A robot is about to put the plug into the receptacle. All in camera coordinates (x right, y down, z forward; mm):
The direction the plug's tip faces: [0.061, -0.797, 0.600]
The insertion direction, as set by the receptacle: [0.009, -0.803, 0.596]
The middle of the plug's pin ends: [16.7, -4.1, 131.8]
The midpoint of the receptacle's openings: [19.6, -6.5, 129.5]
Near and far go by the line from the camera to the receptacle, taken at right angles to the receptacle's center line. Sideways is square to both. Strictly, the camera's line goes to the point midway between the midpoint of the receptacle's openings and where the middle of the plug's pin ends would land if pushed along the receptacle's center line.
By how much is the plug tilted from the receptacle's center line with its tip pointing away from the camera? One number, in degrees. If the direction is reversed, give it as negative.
1

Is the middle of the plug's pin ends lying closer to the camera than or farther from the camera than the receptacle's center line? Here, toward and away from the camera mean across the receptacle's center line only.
Farther

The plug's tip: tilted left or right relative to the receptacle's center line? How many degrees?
Right, 3 deg

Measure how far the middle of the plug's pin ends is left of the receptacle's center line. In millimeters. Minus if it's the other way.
3.4
